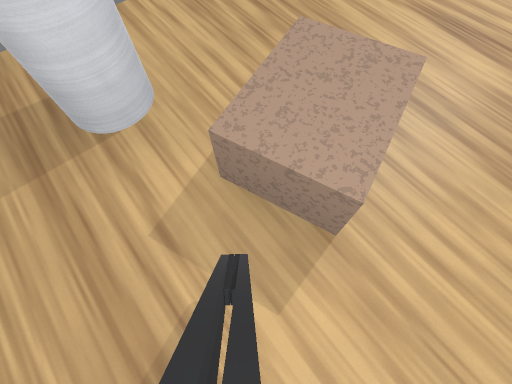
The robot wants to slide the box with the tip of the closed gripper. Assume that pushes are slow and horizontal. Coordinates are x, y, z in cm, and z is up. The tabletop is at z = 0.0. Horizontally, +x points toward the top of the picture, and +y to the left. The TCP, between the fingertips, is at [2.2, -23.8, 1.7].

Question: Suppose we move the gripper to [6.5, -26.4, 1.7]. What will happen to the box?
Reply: It slides along with almost no turn.

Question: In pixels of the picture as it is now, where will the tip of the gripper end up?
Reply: [287, 174]

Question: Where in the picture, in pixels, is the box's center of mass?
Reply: [317, 120]

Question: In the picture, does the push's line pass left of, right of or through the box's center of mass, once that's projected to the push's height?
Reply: Through it

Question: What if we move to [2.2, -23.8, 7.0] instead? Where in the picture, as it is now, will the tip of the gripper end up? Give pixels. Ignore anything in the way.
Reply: [219, 218]

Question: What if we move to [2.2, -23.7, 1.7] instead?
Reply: [232, 260]
